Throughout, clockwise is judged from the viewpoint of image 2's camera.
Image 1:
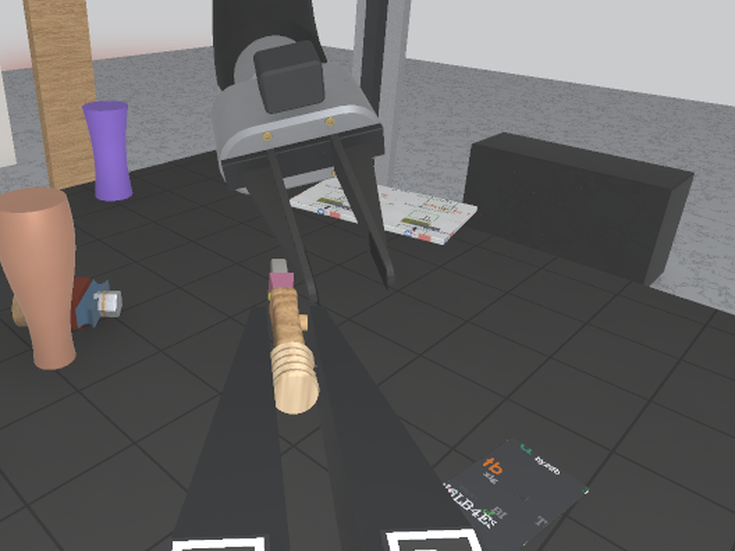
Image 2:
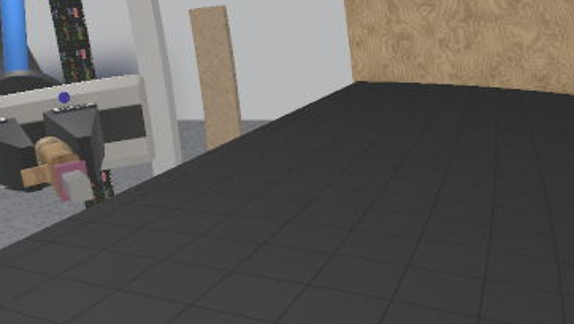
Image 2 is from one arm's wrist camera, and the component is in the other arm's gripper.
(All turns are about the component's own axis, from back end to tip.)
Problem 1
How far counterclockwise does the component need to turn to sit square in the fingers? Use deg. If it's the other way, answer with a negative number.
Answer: -3
